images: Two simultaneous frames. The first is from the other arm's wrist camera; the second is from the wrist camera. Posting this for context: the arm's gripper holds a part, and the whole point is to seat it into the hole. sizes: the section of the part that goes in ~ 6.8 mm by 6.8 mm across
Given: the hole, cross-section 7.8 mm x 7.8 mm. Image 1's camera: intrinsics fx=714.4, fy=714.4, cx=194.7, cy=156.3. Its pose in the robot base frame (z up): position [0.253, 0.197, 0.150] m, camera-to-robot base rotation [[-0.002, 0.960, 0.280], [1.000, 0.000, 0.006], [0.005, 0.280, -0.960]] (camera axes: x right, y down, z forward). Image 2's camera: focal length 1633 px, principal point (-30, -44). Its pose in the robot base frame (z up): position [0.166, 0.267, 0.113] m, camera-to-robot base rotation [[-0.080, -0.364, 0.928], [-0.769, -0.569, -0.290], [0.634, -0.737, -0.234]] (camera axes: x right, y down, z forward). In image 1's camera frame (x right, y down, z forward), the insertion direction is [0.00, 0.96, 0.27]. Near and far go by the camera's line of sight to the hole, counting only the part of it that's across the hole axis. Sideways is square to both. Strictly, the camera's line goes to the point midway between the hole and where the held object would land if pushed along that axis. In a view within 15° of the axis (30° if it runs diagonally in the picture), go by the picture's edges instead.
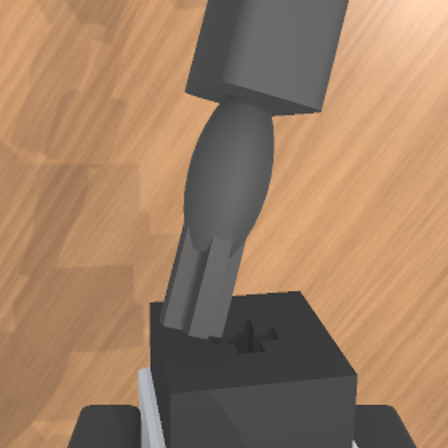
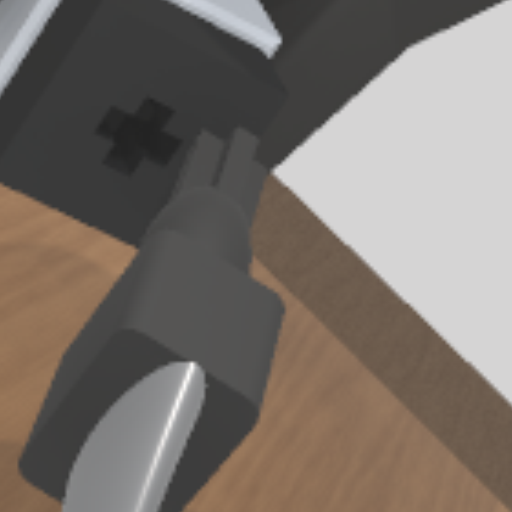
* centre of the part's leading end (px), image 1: (190, 329)
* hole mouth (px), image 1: (243, 335)
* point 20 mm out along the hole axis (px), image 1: (247, 173)
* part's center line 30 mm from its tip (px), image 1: (256, 68)
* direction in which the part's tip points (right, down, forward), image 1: [-0.25, 0.97, -0.04]
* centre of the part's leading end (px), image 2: (229, 156)
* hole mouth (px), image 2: (138, 137)
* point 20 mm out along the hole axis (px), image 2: (180, 255)
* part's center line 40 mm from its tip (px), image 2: (127, 460)
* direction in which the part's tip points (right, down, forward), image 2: [0.31, -0.42, 0.85]
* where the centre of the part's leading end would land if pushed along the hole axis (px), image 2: (221, 139)
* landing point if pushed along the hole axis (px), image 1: (190, 356)

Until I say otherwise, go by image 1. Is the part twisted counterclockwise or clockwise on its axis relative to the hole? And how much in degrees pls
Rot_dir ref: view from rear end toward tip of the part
counterclockwise, 3.3°

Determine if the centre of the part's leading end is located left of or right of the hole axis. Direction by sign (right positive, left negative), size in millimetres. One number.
-6.1

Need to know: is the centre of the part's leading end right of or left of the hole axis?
left

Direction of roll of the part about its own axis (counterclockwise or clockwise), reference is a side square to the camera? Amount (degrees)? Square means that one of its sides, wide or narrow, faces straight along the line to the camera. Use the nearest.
counterclockwise, 17.6°

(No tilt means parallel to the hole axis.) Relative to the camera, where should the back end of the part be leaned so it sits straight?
Toward the camera

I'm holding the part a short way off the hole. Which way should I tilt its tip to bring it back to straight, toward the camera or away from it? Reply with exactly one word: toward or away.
away

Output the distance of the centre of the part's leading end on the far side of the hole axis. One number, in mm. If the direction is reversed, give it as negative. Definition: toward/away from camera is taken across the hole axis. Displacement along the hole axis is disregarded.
-4.8

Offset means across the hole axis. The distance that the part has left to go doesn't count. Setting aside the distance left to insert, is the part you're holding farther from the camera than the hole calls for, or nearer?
Nearer

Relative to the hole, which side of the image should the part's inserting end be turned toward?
Right

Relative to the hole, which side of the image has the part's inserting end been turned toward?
Left
